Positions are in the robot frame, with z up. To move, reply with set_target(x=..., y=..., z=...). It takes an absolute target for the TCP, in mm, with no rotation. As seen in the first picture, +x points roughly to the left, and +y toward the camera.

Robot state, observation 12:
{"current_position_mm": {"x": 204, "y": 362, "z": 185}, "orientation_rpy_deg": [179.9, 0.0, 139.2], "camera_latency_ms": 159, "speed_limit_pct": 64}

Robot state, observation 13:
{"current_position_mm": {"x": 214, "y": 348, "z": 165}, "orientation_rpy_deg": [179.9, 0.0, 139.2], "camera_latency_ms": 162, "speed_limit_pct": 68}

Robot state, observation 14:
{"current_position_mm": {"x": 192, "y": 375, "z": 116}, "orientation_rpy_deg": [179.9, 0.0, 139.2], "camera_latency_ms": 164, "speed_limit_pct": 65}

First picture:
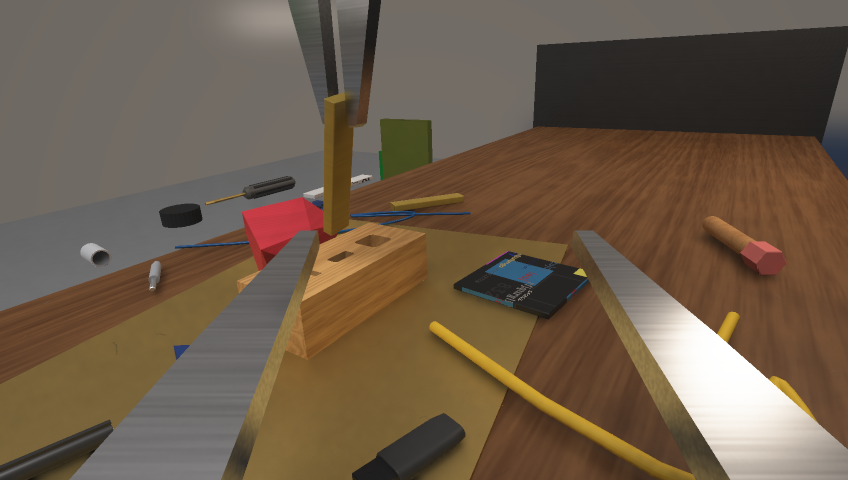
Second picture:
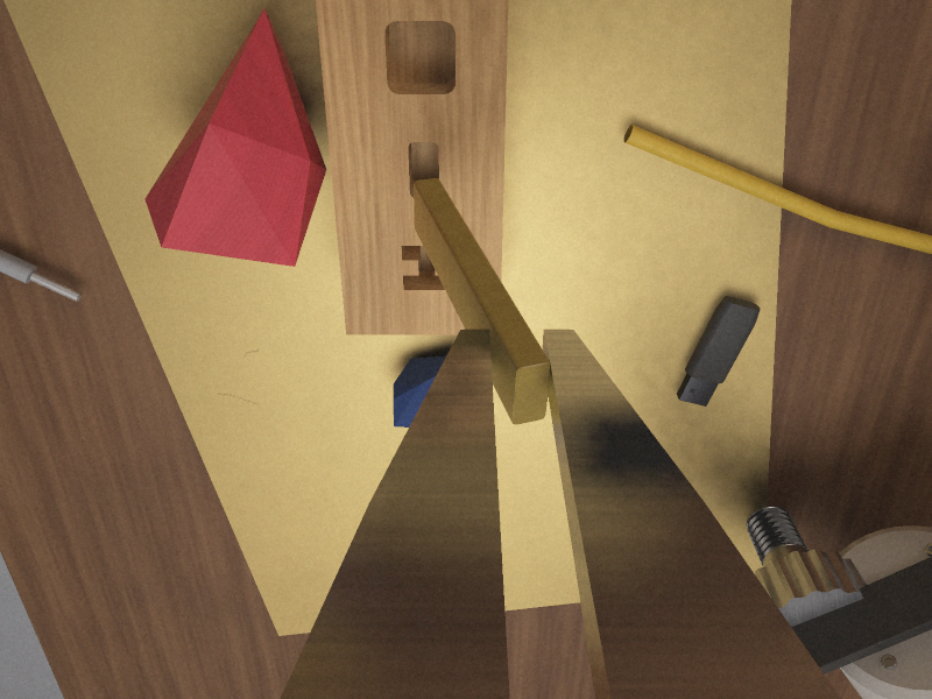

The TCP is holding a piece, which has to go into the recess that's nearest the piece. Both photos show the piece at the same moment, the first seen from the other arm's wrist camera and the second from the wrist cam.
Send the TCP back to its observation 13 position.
set_target(x=214, y=348, z=165)
